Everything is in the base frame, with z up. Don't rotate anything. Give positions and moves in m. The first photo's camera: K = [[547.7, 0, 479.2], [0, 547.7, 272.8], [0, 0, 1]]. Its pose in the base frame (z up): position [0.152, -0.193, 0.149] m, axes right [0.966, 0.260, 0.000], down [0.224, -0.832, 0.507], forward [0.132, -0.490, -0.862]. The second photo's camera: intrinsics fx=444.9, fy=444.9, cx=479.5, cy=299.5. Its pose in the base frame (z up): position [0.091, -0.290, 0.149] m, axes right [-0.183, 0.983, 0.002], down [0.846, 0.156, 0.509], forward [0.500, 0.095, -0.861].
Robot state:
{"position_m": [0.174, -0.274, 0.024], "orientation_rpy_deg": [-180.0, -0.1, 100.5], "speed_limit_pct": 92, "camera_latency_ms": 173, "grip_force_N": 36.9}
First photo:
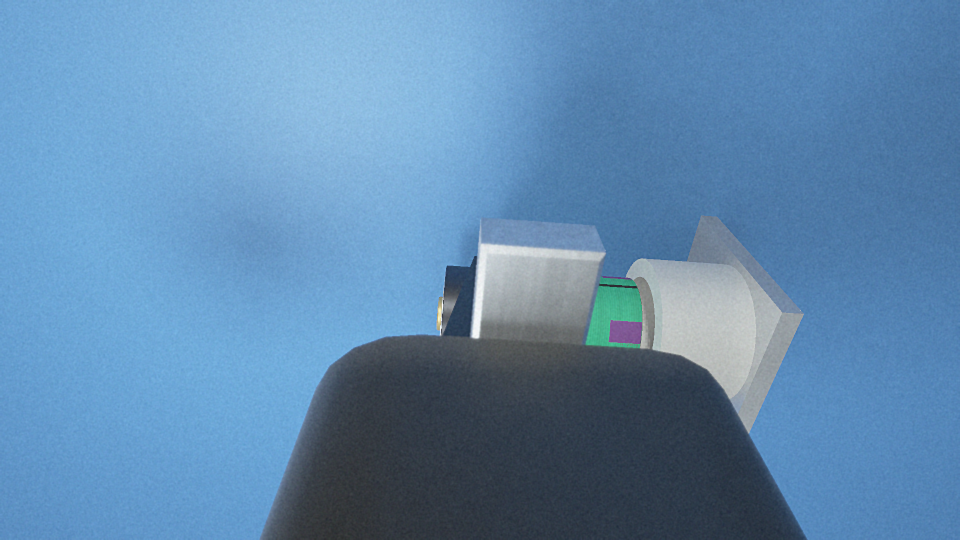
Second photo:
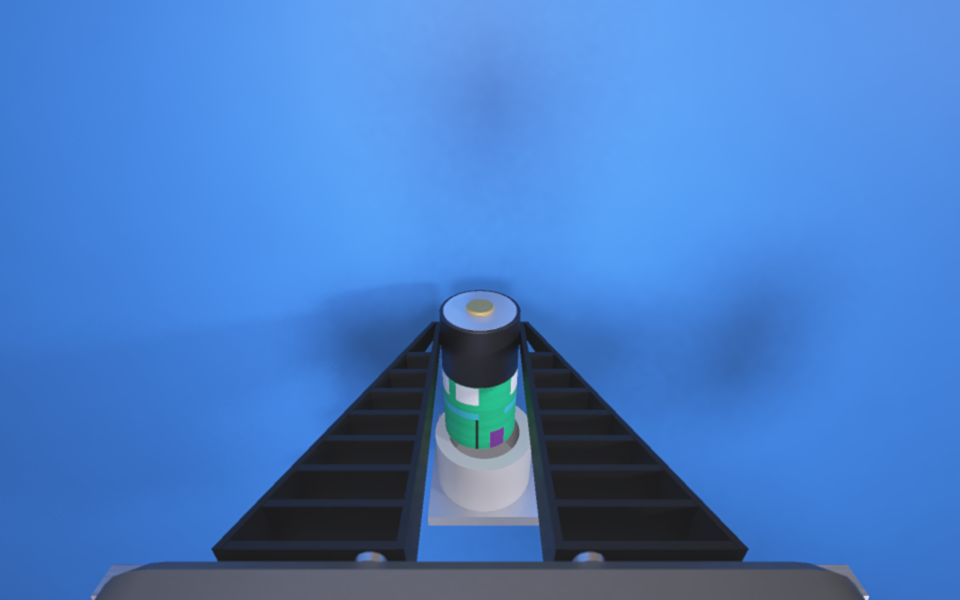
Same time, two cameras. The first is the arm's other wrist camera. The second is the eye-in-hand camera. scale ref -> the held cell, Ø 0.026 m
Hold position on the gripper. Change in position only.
[0.000, 0.000, 0.000]

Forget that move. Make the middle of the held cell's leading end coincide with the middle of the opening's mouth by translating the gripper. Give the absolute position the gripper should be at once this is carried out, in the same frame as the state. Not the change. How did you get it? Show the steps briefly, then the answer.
Now at [0.174, -0.274, 0.024]
Move by [0.001, 0.002, 0.002]
x: 0.174 + 0.001 = 0.175
y: -0.274 + 0.002 = -0.272
z: 0.024 + 0.002 = 0.026
=> [0.175, -0.272, 0.026]
